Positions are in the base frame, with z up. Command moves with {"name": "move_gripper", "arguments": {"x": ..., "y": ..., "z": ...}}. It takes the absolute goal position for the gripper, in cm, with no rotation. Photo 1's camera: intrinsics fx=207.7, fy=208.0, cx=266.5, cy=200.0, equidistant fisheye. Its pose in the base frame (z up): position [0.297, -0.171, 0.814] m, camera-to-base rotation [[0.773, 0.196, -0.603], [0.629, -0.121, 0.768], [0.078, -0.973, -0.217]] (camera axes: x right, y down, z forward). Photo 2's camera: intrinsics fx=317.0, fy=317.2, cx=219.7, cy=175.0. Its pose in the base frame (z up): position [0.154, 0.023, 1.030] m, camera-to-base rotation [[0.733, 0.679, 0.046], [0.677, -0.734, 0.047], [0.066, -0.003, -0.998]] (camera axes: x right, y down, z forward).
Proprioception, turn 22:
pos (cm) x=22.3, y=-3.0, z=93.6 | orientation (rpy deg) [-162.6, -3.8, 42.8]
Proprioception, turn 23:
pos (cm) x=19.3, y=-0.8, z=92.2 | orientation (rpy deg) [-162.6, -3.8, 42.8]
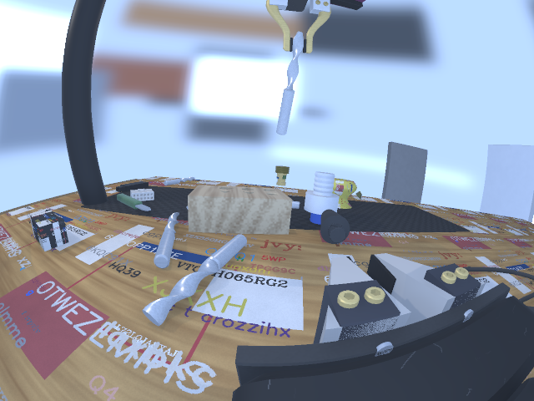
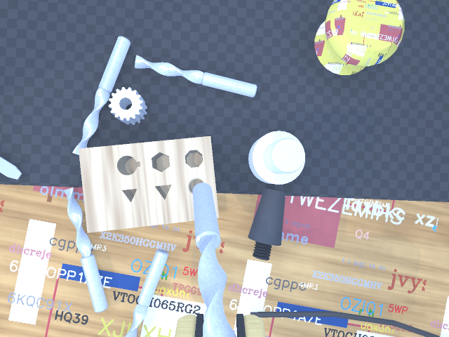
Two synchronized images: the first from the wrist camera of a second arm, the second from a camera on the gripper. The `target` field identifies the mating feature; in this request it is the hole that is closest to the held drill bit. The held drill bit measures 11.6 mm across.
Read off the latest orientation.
[-162.6, -3.8, 42.8]
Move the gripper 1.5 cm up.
{"name": "move_gripper", "arguments": {"x": 19.3, "y": -0.8, "z": 93.7}}
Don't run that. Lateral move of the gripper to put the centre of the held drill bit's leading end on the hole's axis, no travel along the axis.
{"name": "move_gripper", "arguments": {"x": 19.0, "y": -1.1, "z": 92.2}}
